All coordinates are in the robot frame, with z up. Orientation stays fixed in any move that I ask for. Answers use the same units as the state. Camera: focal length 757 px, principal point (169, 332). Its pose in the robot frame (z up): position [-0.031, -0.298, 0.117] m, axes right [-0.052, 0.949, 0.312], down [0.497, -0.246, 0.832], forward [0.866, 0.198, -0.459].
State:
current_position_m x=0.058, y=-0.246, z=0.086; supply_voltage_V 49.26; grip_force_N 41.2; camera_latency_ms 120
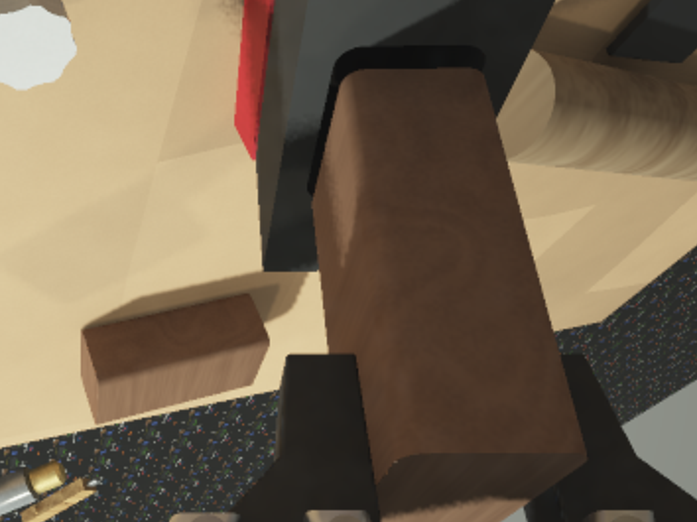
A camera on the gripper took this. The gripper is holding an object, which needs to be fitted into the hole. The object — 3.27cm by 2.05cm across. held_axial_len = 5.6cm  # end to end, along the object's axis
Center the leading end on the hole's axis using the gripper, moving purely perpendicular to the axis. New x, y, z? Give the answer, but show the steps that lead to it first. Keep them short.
Now at x=0.058, y=-0.246, z=0.086
Move by x=-0.001, y=0.000, z=0.000
x: 0.058 - 0.001 = 0.057
y: -0.246 + 0.000 = -0.246
z: 0.086 + 0.000 = 0.086
Answer: x=0.057, y=-0.246, z=0.086

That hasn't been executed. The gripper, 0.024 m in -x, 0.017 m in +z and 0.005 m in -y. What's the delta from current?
x=-0.024, y=-0.005, z=0.017
